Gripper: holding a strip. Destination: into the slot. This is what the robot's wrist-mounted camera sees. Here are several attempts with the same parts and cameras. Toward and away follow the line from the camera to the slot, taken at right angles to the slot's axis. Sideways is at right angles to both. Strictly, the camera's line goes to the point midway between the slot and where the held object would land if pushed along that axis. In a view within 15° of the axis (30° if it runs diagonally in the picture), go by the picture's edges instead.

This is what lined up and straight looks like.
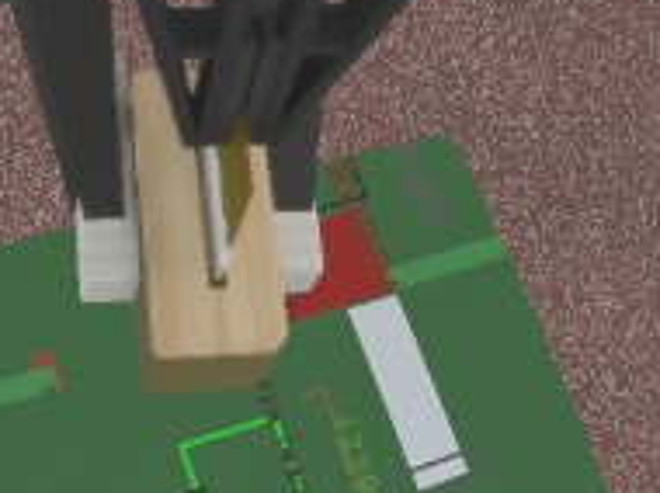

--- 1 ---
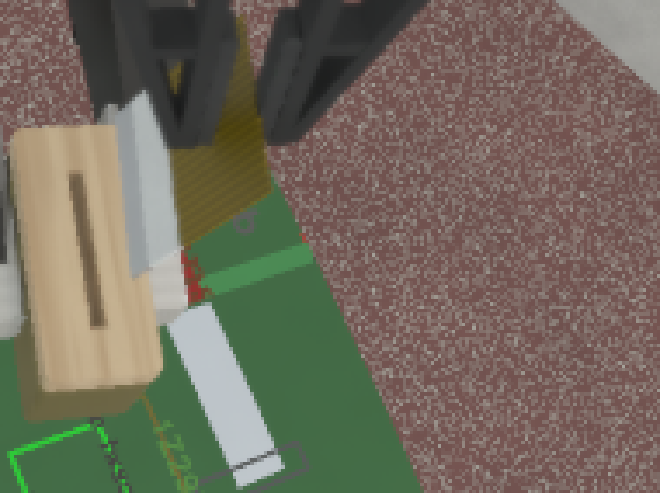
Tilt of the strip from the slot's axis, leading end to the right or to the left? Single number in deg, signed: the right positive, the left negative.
-18
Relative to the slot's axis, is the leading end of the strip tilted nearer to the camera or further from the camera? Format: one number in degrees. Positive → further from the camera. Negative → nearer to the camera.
-12
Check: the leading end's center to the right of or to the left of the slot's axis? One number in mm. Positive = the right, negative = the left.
+1
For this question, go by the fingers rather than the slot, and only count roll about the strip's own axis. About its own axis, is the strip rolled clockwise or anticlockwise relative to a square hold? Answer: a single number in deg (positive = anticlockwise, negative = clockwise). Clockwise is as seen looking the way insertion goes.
+1
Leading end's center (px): (124, 194)
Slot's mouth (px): (87, 247)
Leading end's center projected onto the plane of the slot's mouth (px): (90, 260)
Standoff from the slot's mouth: 23 mm
